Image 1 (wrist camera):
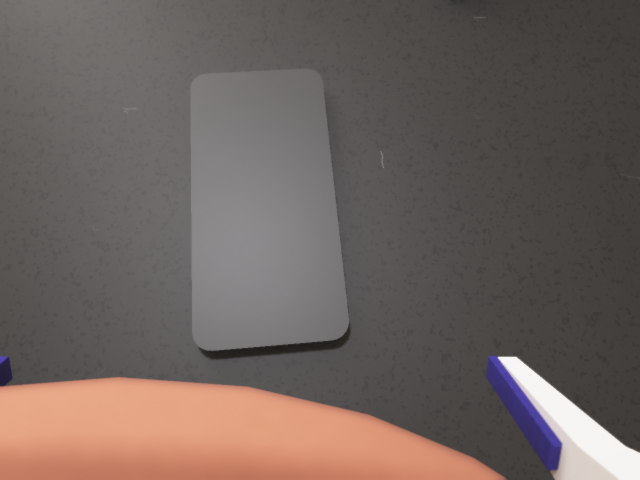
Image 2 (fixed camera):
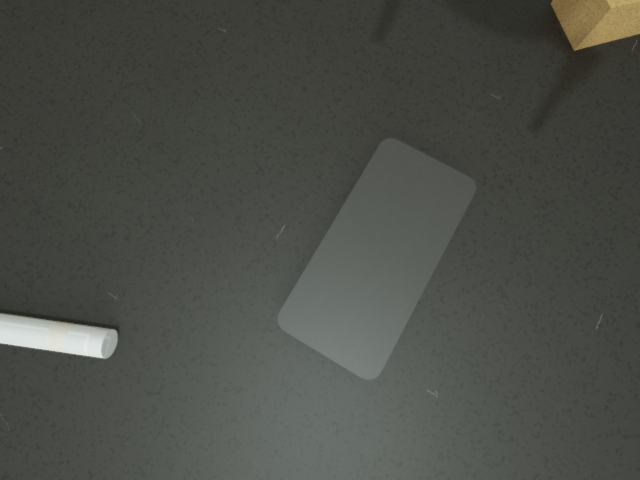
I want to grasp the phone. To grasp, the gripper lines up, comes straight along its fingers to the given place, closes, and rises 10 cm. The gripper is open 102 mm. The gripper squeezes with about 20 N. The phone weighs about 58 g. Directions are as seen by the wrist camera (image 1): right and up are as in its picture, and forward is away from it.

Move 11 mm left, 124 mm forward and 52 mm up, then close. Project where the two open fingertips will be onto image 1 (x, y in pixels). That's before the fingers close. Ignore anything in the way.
(154, 185) and (375, 188)

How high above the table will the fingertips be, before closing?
6 mm

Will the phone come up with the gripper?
Yes.

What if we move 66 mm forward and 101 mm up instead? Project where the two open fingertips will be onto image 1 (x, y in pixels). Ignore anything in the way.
(129, 24) and (424, 32)

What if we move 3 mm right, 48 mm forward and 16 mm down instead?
(117, 380) and (446, 379)

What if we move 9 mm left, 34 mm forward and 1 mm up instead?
(53, 334) and (415, 334)

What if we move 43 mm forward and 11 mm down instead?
(100, 367) and (439, 367)

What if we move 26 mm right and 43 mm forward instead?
(189, 330) and (526, 330)

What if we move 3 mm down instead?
(12, 381) and (486, 380)

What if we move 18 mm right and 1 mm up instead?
(96, 361) and (568, 361)
